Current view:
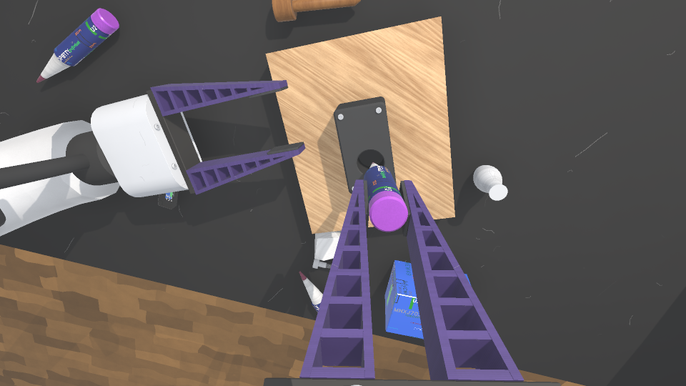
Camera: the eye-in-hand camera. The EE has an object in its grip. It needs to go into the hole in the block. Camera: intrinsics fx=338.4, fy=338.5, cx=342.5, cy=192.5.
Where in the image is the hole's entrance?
x=370, y=163
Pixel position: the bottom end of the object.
x=373, y=163
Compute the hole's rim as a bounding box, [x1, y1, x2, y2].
[356, 150, 384, 175]
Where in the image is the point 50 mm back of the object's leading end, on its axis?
x=378, y=182
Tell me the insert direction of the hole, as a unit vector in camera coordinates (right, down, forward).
[0.10, -0.40, 0.91]
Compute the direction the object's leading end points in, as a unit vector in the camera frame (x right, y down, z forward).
[0.01, -0.32, 0.95]
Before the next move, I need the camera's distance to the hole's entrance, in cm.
27.4 cm
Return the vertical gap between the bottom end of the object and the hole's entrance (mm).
11.3 mm
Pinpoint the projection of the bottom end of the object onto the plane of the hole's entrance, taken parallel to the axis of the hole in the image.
x=373, y=158
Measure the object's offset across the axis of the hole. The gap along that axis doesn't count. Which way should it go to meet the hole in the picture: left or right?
Left
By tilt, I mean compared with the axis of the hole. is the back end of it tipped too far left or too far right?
right
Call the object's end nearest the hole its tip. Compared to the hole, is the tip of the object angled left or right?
Left.
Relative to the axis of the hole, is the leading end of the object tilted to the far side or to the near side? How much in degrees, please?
far side, 5 degrees
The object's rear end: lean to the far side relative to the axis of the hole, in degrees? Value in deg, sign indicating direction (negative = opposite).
-5
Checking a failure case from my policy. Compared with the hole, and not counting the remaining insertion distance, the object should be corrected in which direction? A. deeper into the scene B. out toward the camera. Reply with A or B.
A
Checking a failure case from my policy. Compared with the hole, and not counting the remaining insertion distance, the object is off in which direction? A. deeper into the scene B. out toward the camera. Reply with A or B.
B
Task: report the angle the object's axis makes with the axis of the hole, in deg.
7 degrees
